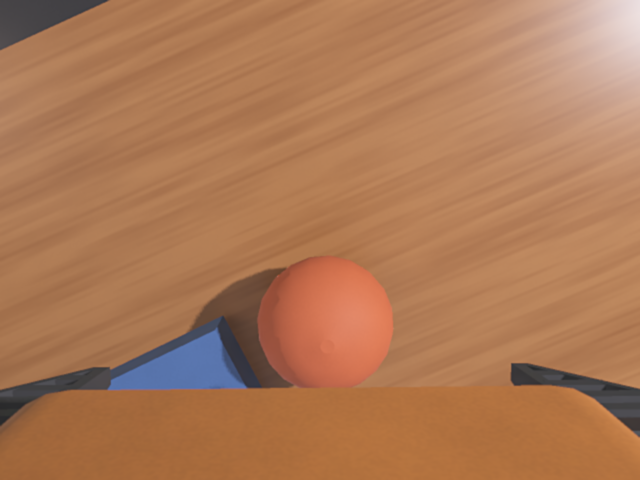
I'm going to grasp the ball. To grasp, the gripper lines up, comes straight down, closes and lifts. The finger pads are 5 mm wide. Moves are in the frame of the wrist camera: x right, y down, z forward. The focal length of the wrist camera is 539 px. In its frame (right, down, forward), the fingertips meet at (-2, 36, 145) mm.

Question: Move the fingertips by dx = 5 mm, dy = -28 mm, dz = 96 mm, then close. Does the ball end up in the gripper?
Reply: No
